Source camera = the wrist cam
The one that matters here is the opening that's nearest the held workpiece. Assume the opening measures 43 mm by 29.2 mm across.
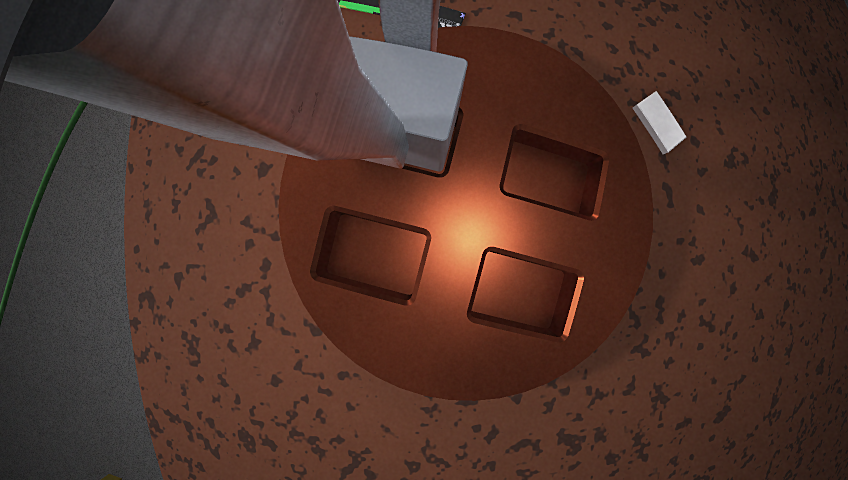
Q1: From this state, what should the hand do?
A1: It's lined up and straight, so guide it straight in.
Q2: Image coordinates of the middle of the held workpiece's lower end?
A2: [402, 129]
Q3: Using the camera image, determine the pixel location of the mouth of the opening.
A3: [402, 129]
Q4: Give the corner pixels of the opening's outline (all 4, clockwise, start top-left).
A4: [365, 89], [459, 111], [443, 174], [346, 150]
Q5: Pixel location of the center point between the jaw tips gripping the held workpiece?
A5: [398, 101]
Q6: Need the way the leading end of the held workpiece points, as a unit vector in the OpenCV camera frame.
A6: [0.01, -0.01, 1.00]
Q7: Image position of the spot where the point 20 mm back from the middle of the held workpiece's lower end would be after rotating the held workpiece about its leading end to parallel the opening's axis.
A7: [398, 113]
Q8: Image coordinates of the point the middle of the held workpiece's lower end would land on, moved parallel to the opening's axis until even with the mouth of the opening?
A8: [402, 130]
